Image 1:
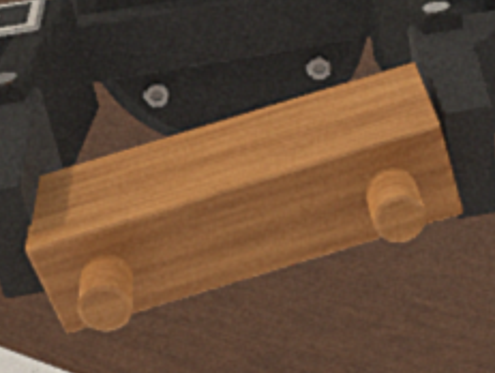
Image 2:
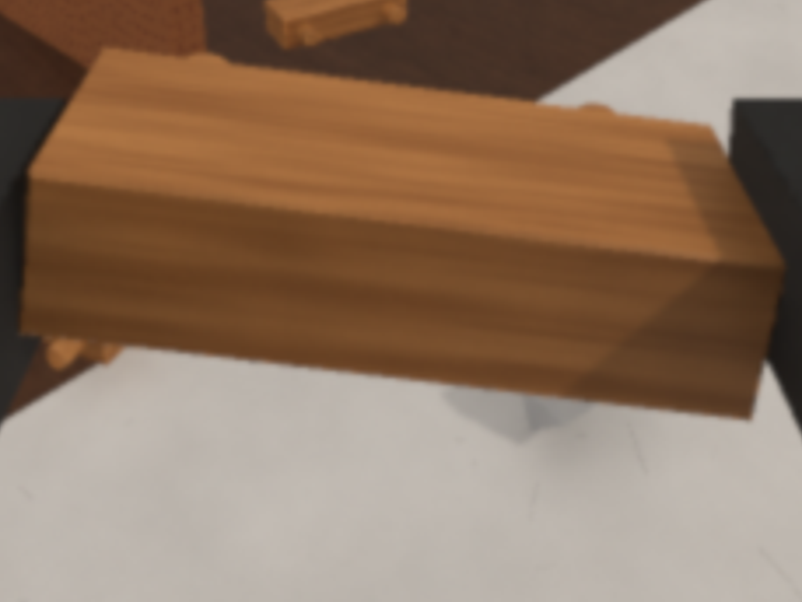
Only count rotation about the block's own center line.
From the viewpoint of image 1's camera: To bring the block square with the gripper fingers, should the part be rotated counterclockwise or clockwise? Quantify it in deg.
Clockwise, 8°
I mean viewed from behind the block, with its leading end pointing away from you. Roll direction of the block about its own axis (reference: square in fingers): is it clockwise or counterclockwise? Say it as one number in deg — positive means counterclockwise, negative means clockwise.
-8
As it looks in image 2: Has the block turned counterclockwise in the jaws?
No
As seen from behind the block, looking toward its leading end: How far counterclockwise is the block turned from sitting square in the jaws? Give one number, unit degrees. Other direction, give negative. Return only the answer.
-8
